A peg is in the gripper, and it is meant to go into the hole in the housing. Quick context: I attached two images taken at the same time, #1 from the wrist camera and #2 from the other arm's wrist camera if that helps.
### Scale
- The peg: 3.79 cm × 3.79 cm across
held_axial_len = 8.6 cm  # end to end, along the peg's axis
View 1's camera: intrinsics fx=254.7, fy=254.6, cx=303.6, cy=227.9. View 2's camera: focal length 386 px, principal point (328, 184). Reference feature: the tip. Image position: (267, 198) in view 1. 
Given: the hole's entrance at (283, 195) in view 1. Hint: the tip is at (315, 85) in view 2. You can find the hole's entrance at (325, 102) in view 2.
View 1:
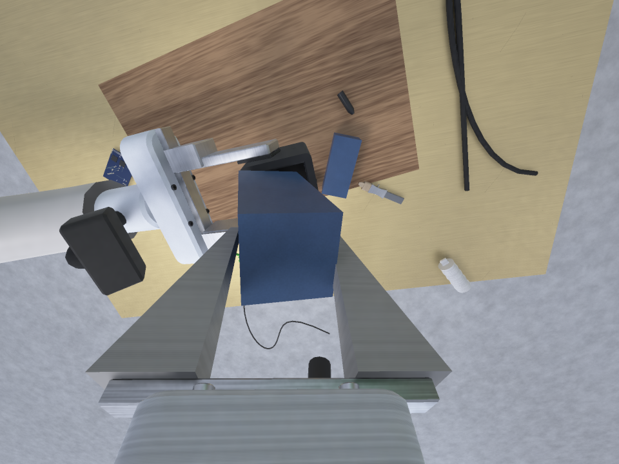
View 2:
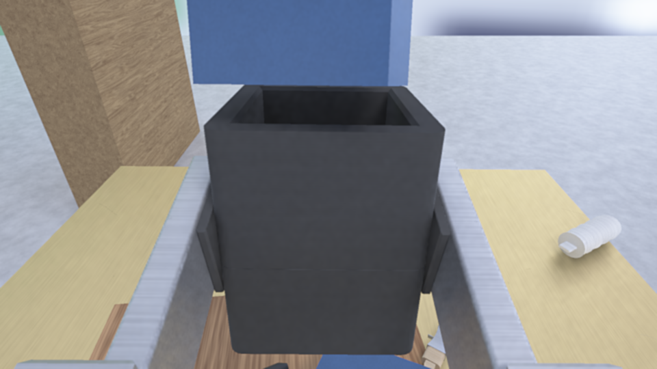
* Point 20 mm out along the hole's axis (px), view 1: (282, 205)
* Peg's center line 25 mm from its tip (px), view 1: (272, 210)
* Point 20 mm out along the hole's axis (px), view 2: (326, 18)
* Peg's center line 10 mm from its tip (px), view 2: (315, 38)
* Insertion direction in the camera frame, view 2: [-0.02, 0.90, 0.43]
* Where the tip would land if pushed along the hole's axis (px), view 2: (315, 112)
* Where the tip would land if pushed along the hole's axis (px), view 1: (268, 196)
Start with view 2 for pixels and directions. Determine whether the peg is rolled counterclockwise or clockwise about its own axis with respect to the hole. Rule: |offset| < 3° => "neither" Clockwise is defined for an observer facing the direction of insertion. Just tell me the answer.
Clockwise
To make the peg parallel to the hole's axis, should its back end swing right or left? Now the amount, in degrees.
0°
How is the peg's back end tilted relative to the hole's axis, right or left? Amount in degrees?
0°
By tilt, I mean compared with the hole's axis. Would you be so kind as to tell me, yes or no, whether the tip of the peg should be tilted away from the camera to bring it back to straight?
Yes
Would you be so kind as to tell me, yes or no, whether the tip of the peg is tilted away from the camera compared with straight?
No
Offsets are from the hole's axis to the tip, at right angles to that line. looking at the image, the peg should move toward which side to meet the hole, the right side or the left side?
the right side
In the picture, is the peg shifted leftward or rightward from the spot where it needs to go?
It's shifted leftward.
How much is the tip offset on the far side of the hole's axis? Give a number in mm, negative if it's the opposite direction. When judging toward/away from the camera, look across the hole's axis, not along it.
-10.1
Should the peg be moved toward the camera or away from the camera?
away from the camera
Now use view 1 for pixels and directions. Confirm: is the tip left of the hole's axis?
Yes
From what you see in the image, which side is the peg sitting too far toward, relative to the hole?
The left
